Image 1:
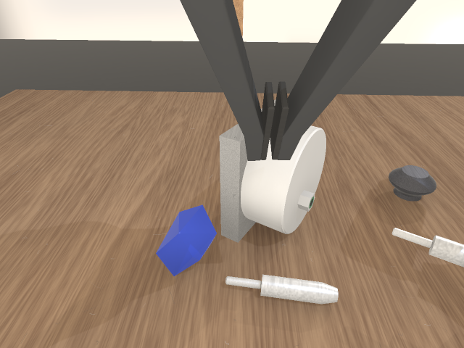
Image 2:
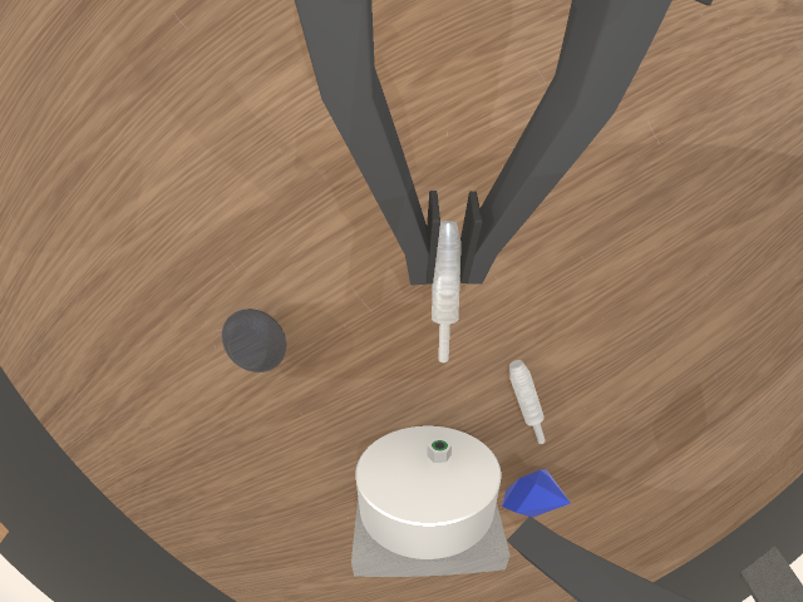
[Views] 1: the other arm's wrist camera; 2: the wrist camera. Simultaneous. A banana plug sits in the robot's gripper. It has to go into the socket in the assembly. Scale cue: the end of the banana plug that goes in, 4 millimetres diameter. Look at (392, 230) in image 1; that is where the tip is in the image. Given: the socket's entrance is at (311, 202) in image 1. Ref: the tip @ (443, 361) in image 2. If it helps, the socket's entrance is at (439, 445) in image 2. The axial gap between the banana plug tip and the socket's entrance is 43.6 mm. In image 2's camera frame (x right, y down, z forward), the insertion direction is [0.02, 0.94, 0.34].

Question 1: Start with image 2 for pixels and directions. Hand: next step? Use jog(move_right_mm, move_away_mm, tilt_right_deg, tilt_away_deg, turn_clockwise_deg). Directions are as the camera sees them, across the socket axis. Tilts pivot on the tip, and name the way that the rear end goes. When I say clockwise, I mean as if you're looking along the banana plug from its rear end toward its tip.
jog(0.0, 0.0, 0, 0, 0)
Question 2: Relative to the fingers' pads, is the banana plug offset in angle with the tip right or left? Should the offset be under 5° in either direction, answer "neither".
neither
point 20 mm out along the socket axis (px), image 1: (346, 214)
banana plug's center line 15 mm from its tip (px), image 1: (425, 242)
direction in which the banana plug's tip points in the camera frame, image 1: [-0.84, -0.29, 0.45]
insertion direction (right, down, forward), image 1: [-0.84, -0.29, 0.45]
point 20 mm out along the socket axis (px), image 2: (441, 409)
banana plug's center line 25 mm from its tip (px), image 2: (445, 301)
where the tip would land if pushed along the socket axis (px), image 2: (439, 445)
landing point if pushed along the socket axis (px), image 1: (311, 202)
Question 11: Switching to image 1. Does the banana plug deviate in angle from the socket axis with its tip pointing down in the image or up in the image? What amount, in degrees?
0.2° up
